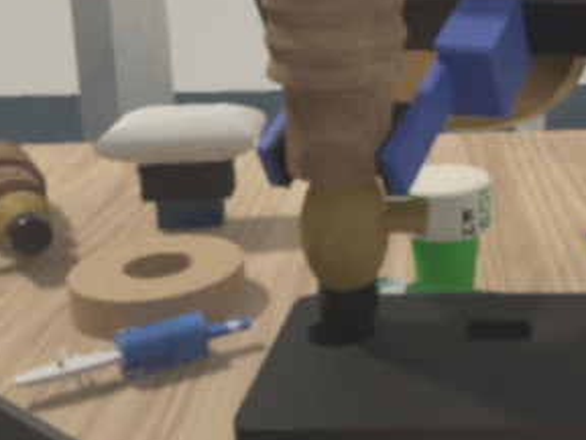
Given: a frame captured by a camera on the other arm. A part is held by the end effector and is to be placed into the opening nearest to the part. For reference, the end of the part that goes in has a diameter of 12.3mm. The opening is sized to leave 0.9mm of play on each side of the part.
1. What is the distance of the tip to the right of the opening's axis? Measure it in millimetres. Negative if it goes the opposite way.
1.9

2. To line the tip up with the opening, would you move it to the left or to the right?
Left

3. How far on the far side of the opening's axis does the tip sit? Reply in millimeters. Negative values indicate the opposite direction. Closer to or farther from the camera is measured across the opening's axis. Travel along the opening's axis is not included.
2.1

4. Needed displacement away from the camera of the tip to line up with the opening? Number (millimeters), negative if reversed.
-2.1

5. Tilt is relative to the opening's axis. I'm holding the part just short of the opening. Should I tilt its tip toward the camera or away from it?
Toward the camera.

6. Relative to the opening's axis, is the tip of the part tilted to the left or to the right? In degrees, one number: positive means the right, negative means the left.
0
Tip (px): x=349, y=312
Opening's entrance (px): x=341, y=331
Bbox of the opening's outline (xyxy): [306, 315, 375, 347]
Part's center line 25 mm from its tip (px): x=344, y=200
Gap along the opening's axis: 3.0 mm
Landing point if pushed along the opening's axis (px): x=350, y=325
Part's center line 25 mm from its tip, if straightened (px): x=345, y=197
